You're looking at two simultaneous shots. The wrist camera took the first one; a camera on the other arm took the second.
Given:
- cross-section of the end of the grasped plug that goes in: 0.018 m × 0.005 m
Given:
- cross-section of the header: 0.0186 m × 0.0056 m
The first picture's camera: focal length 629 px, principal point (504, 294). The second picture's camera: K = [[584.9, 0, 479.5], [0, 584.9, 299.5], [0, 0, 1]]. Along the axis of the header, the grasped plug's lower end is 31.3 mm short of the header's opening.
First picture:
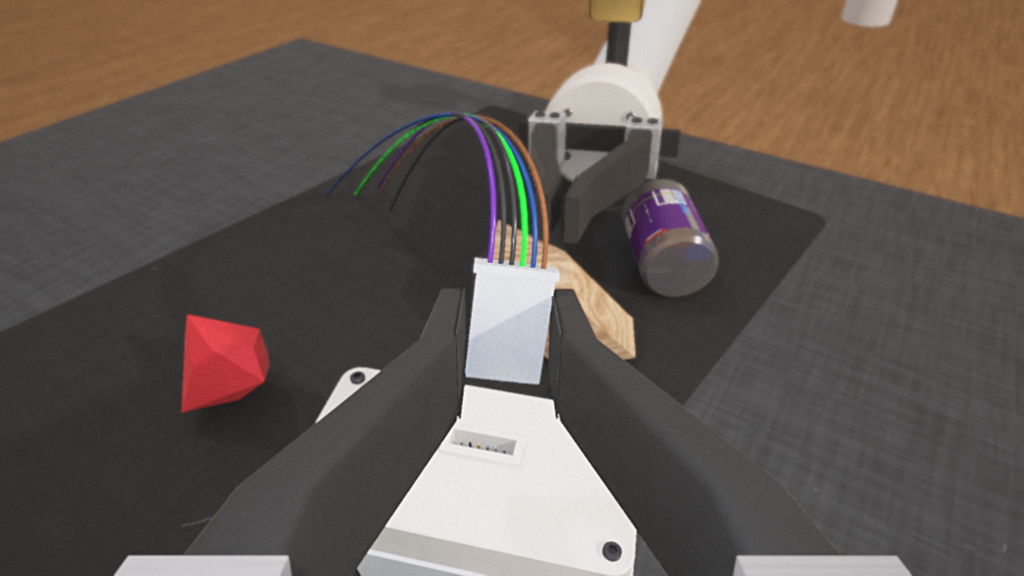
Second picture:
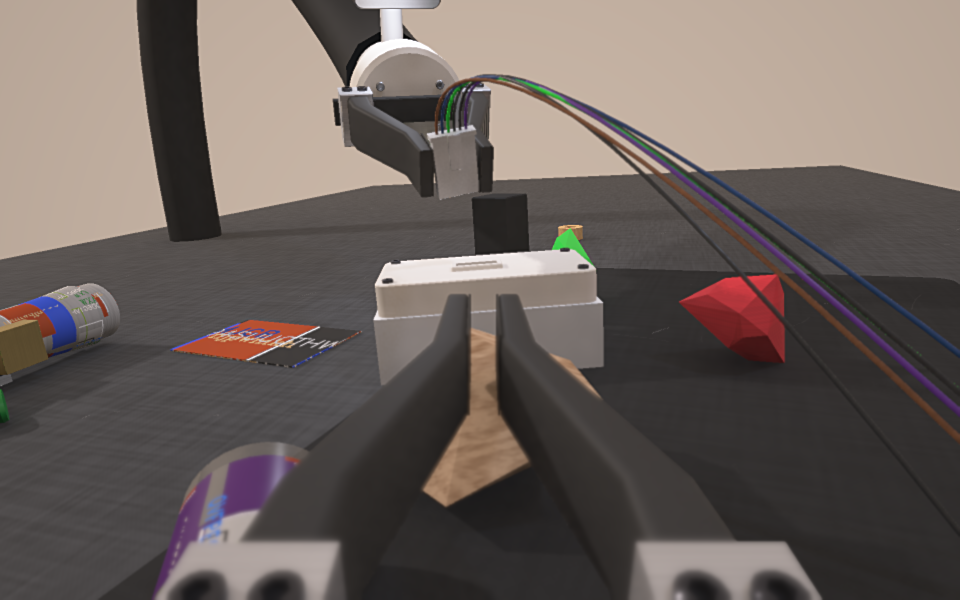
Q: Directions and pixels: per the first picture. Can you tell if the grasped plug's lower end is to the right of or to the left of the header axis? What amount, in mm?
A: Right, 5 mm
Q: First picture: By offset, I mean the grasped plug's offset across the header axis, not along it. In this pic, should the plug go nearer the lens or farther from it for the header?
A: Farther
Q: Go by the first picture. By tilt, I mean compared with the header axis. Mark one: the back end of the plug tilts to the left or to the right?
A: right
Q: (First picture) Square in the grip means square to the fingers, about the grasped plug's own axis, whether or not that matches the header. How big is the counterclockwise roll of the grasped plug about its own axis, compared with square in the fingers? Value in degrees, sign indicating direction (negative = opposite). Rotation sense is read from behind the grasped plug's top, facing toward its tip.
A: +2
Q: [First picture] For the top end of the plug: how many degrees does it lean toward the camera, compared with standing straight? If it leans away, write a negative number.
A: -22°
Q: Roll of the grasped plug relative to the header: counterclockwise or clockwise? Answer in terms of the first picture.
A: Counterclockwise
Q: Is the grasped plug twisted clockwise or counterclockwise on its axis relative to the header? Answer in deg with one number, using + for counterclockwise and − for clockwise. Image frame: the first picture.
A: +13
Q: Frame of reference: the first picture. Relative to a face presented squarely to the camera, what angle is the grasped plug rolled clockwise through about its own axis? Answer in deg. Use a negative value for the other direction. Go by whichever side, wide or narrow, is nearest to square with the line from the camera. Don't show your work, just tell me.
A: -5
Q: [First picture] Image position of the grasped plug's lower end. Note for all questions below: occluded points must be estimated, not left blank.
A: (501, 376)
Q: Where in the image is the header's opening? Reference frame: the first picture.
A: (482, 441)
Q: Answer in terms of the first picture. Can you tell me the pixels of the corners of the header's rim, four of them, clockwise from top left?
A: (453, 428), (517, 440), (513, 455), (448, 443)
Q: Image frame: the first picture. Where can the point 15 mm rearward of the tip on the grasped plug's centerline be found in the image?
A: (509, 319)
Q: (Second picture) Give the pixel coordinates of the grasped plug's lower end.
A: (458, 193)
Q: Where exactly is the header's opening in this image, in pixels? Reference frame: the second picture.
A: (476, 263)
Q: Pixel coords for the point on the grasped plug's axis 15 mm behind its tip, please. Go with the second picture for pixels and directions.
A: (454, 161)
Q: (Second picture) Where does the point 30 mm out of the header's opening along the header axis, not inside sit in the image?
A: (472, 195)
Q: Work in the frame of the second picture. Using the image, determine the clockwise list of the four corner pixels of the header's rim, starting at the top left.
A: (455, 263), (496, 260), (497, 262), (456, 265)
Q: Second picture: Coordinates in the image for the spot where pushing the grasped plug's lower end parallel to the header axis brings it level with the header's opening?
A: (463, 262)
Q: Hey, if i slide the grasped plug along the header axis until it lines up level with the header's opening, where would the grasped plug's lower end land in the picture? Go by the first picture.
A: (500, 455)
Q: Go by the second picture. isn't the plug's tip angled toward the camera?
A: no
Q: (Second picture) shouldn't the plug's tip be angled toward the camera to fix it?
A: yes
